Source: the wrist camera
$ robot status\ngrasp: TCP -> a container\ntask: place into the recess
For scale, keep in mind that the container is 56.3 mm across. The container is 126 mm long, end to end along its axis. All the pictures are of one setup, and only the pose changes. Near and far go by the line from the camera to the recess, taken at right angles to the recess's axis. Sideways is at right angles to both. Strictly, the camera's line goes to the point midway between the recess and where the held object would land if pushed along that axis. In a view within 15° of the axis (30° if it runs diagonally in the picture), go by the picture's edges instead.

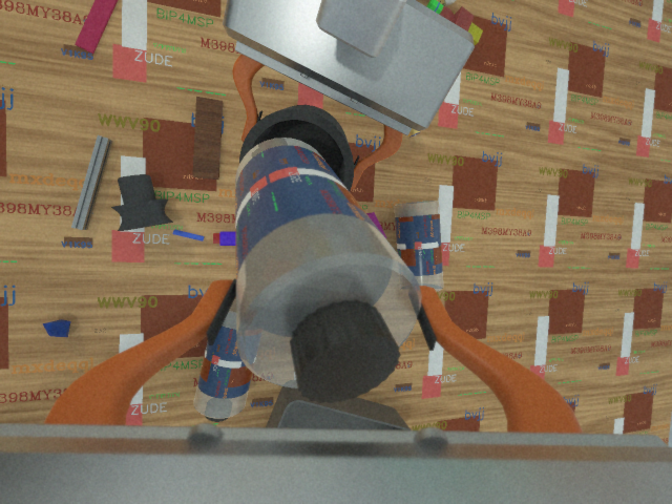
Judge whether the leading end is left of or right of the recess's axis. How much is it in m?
0.0037 m left
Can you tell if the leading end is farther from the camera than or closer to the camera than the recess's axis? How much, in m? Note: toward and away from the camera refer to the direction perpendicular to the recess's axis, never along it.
0.0061 m farther
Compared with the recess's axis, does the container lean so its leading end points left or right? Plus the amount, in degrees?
17° left
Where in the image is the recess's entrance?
(297, 171)

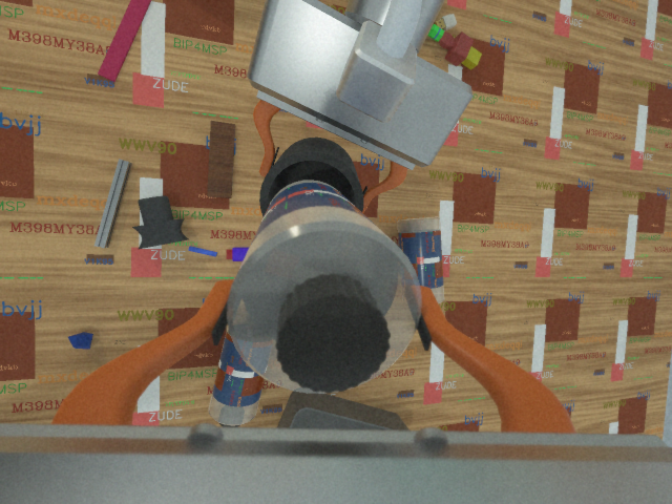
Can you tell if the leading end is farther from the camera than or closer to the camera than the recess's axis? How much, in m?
0.0043 m farther
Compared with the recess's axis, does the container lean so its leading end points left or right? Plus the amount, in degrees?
5° left
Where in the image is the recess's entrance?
(311, 204)

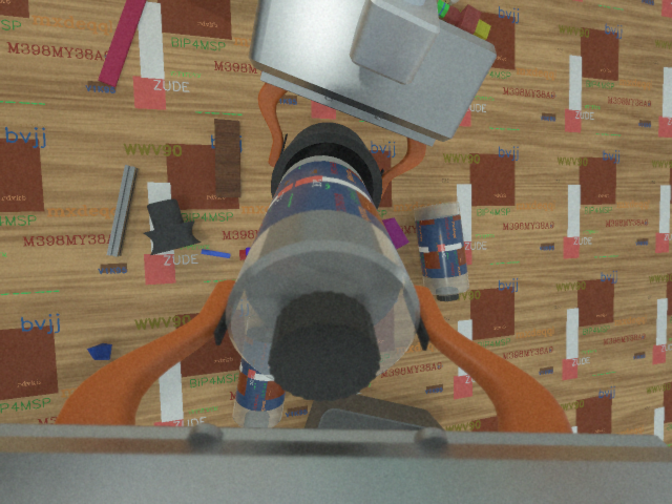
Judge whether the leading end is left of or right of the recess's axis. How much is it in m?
0.0027 m left
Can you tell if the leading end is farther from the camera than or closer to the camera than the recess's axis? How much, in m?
0.0023 m farther
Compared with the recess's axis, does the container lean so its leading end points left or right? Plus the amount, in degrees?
2° left
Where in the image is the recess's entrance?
(326, 191)

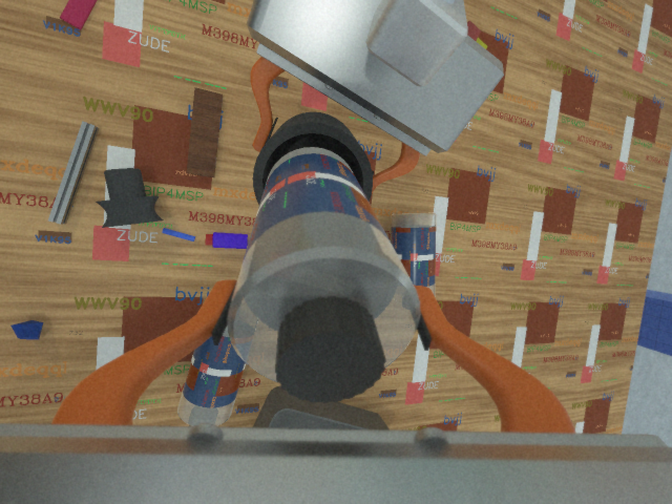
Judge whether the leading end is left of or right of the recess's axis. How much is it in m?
0.0008 m left
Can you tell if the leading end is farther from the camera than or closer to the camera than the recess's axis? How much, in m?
0.0035 m farther
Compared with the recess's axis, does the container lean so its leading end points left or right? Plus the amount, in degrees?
3° left
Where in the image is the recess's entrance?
(313, 186)

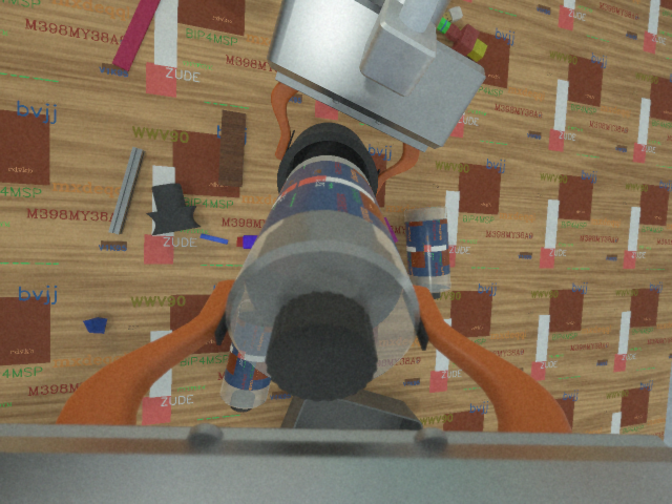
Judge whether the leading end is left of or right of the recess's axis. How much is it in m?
0.0000 m
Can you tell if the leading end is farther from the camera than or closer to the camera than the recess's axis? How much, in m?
0.0000 m
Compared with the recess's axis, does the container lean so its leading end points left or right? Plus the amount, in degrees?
0°
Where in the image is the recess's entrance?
(327, 185)

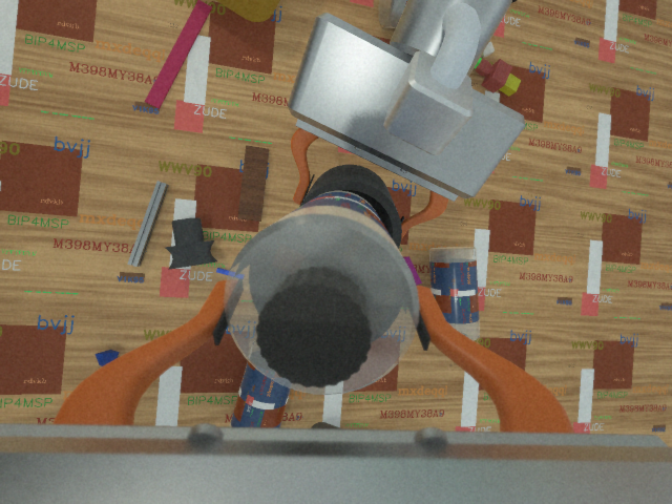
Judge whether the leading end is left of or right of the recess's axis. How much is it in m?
0.0055 m left
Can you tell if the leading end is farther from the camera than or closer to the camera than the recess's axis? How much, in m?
0.0030 m closer
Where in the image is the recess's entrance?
(346, 235)

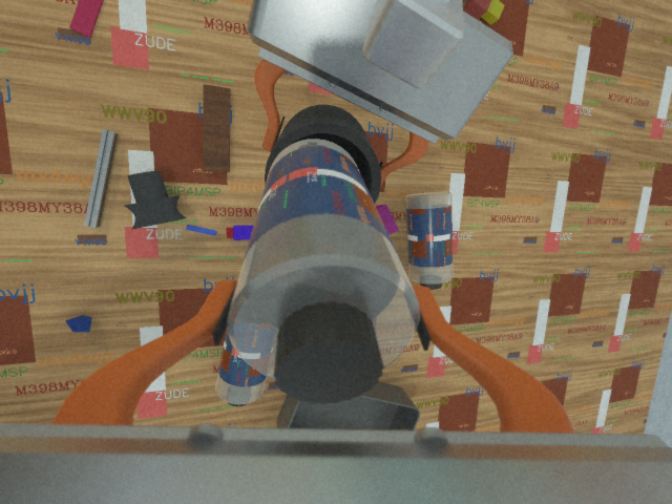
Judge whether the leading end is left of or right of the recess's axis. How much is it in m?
0.0054 m left
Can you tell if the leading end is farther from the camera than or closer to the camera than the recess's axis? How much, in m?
0.0020 m closer
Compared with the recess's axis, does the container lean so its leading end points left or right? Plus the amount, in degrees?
4° left
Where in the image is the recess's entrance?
(323, 184)

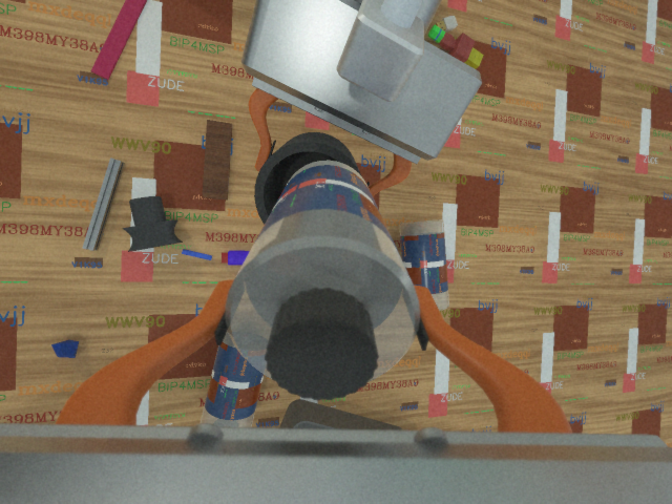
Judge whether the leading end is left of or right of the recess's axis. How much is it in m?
0.0112 m right
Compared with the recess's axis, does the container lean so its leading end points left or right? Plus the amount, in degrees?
0°
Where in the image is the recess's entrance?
(310, 199)
